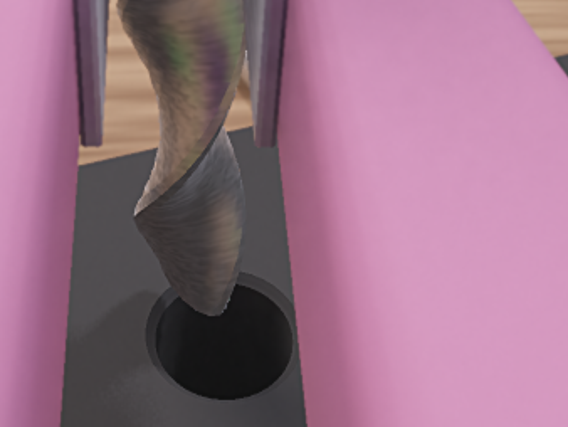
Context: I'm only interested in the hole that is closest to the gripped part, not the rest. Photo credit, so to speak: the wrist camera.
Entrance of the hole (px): (223,332)
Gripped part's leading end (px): (191,274)
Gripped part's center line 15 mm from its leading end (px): (187,158)
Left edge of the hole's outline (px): (154,332)
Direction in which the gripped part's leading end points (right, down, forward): [0.04, 0.77, 0.64]
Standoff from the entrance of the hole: 5.7 mm
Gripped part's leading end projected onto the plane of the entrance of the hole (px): (192,316)

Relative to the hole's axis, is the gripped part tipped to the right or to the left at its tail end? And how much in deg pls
0°

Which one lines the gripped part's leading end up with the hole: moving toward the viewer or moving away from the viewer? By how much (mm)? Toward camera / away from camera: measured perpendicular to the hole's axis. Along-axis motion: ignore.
1.6 mm toward

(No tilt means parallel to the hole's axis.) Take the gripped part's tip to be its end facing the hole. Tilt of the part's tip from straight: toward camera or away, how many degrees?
Away, 4°

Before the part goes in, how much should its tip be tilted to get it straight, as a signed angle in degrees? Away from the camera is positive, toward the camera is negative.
-4°
